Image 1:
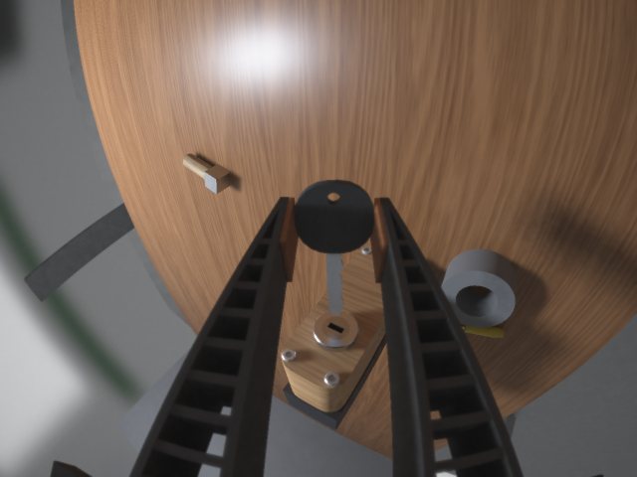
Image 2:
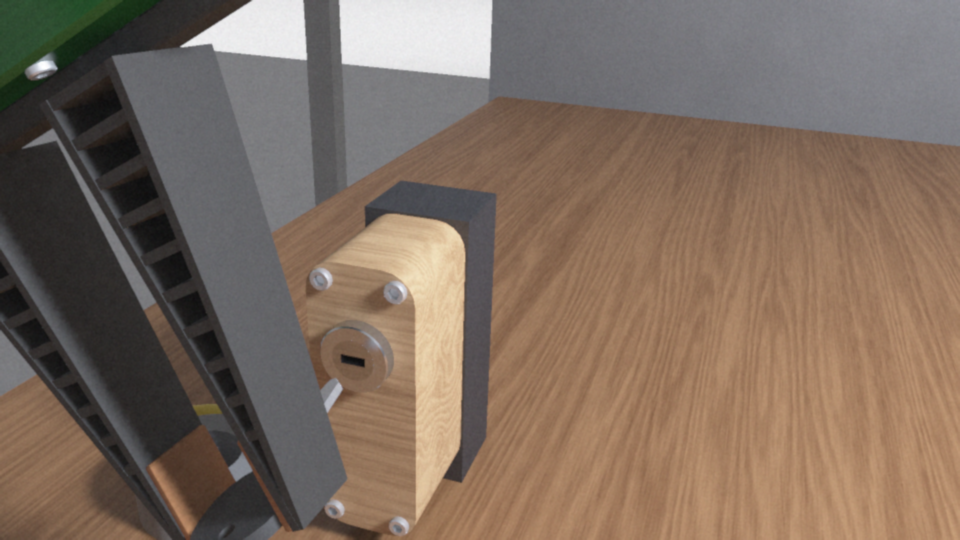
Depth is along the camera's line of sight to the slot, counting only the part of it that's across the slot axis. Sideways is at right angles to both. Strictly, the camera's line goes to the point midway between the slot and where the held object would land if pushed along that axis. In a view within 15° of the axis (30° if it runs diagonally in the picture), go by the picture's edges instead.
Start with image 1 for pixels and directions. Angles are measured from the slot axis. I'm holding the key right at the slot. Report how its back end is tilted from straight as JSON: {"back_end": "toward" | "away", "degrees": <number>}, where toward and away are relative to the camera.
{"back_end": "away", "degrees": 6}

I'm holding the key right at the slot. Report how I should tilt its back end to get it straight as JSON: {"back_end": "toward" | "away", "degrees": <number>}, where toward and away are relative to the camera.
{"back_end": "toward", "degrees": 6}

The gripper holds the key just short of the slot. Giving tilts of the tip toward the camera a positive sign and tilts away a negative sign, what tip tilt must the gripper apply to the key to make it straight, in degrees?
-6°

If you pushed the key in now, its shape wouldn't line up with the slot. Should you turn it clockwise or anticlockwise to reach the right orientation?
Turn it clockwise.

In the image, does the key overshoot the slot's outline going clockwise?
No.

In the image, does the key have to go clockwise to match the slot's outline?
Yes.
